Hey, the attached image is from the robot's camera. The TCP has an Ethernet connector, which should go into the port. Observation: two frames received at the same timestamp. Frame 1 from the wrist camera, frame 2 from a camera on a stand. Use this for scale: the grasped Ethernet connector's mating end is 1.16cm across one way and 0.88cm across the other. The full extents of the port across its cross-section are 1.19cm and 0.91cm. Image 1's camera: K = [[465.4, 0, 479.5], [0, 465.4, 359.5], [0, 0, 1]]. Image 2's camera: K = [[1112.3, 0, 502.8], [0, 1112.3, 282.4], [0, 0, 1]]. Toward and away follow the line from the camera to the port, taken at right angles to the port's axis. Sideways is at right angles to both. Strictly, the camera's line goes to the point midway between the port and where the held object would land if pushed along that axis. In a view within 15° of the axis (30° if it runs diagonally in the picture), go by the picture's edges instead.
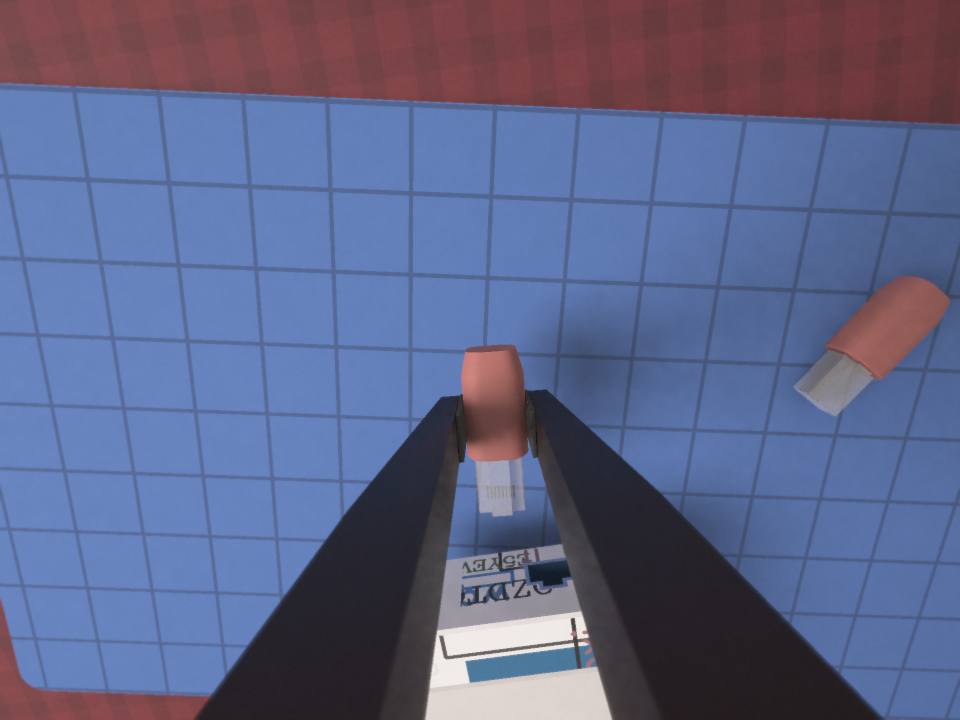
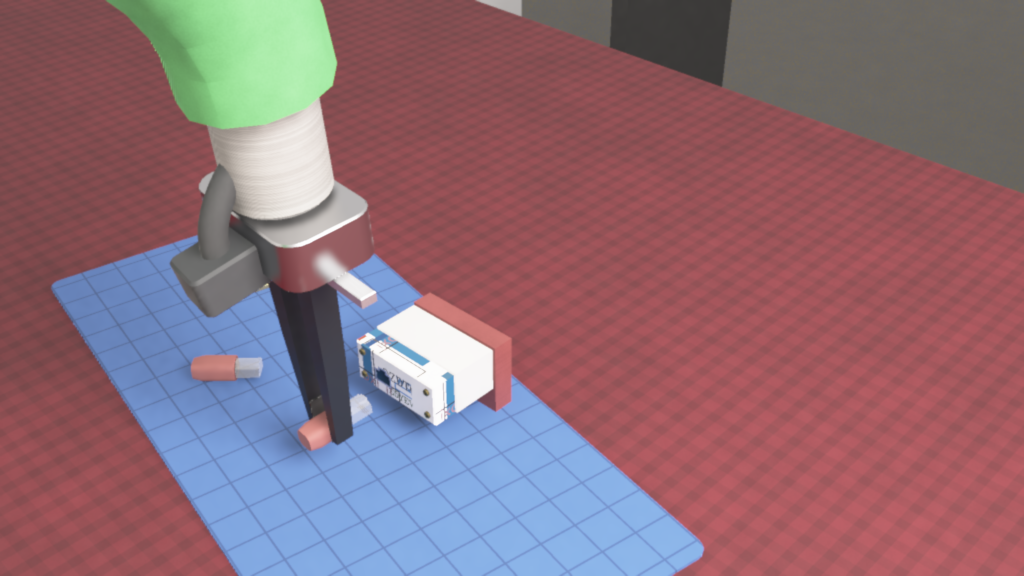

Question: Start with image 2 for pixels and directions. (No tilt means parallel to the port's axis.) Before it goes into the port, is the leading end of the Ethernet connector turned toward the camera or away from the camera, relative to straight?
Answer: toward

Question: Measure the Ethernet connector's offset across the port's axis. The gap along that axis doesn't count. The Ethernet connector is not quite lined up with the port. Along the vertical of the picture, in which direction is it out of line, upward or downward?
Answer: Downward

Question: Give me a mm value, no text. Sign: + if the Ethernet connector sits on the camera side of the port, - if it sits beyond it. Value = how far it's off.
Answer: 7

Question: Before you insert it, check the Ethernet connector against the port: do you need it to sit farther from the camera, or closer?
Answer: Farther

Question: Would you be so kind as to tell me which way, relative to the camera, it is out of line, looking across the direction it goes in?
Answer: Toward the camera
